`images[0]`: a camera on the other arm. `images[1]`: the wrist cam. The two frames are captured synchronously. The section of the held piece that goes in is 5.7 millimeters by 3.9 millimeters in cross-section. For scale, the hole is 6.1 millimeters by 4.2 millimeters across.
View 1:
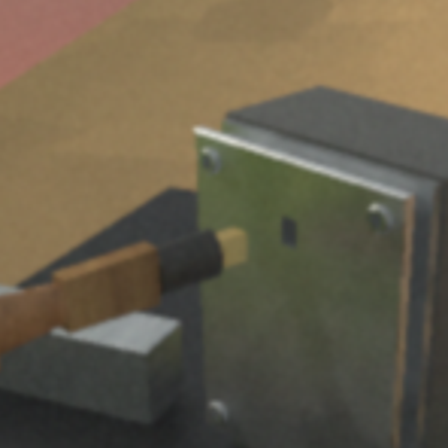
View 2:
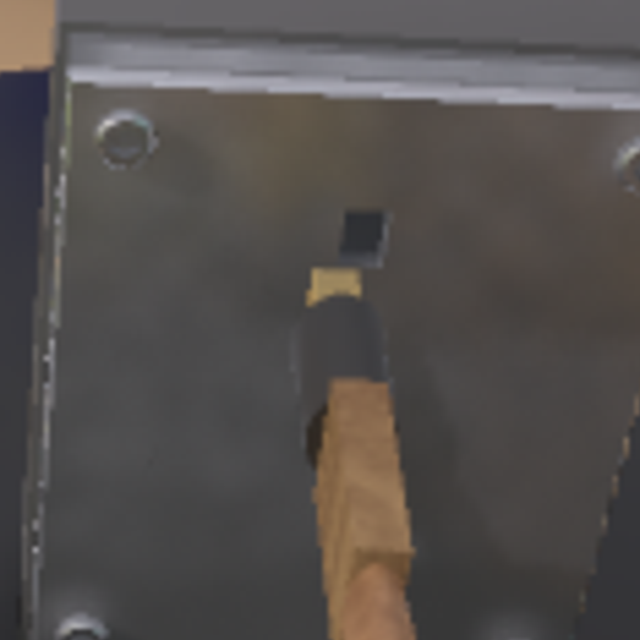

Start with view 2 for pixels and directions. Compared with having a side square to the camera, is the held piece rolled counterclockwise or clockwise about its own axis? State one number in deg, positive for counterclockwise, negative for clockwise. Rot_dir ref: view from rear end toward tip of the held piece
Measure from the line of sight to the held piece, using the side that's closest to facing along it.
-13
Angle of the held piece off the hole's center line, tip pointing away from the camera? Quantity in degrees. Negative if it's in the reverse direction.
1
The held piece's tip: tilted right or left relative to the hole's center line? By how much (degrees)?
2 degrees right
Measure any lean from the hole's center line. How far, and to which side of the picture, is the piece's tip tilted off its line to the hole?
2° to the right
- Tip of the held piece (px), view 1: (240, 243)
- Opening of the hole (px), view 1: (289, 232)
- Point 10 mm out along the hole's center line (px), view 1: (253, 246)
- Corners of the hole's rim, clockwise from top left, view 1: (282, 215), (297, 221), (296, 249), (282, 244)
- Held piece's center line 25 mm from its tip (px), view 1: (138, 277)
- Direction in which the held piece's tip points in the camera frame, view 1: [0.77, -0.34, 0.54]
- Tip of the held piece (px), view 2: (331, 296)
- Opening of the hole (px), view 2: (364, 238)
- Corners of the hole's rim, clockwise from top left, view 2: (345, 209), (391, 211), (381, 267), (336, 265)
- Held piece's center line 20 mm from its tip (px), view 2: (348, 425)
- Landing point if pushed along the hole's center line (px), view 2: (319, 242)
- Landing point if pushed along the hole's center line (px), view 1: (275, 230)
